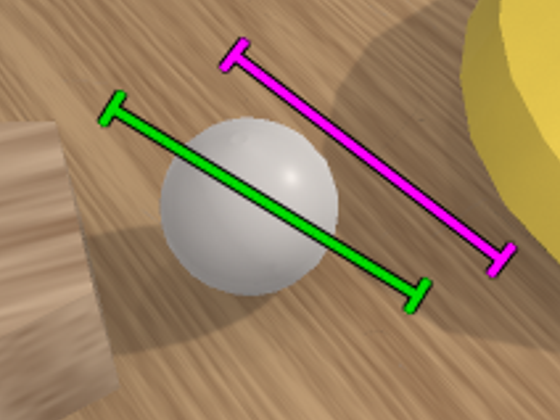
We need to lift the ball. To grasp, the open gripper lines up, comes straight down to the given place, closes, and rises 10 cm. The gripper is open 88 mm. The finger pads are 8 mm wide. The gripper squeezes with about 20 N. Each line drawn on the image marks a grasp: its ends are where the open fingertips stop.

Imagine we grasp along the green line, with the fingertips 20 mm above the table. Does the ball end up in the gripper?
Yes
